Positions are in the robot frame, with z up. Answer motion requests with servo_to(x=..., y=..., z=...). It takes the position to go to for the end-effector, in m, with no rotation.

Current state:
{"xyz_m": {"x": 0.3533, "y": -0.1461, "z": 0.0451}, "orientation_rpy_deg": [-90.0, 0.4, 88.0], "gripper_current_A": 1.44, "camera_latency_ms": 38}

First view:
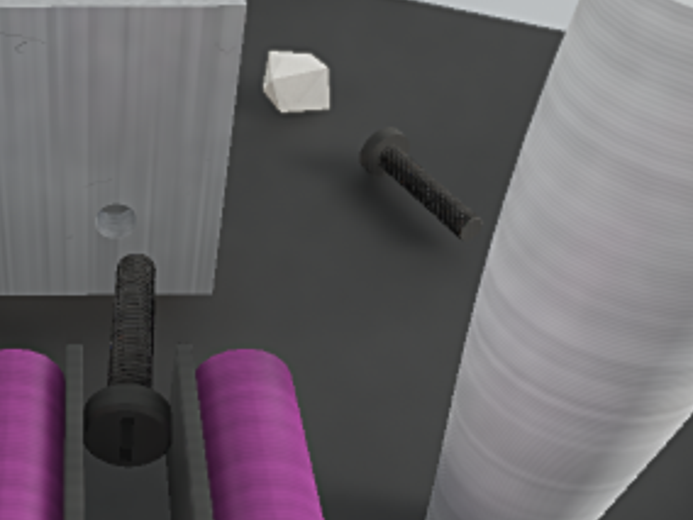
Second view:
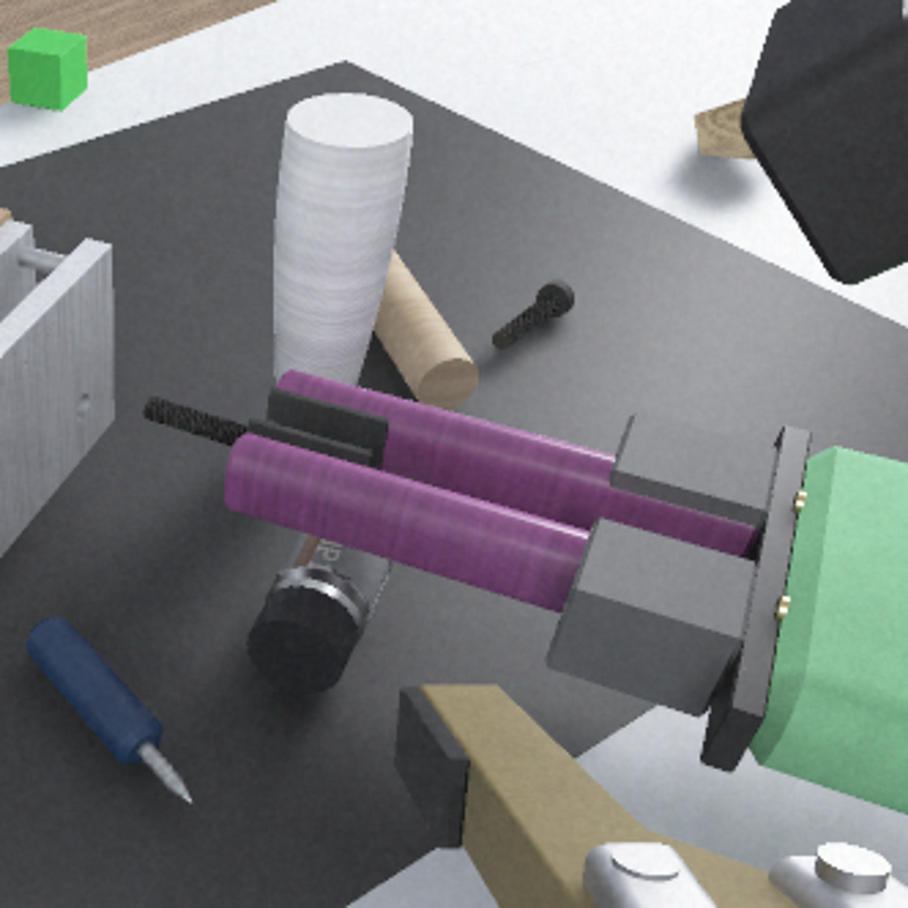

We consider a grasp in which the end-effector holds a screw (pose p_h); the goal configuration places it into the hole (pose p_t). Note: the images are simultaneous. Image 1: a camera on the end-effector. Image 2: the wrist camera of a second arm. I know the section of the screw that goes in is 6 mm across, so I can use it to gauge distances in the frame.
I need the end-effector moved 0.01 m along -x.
servo_to(x=0.3433, y=-0.1461, z=0.0451)
